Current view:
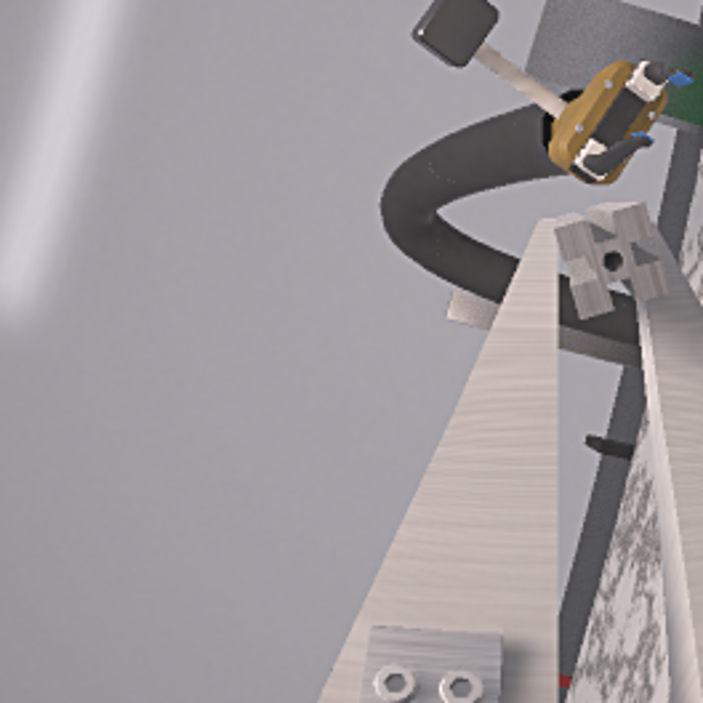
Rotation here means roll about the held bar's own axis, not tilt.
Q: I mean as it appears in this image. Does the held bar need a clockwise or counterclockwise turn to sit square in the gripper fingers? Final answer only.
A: Clockwise
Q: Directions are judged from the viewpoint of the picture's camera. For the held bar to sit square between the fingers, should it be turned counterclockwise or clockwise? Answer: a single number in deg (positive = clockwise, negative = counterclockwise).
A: 17
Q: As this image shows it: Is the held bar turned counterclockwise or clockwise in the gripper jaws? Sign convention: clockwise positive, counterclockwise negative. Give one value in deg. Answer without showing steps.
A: -17
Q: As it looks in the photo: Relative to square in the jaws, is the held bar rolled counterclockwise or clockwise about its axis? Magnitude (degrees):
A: Counterclockwise, 17°
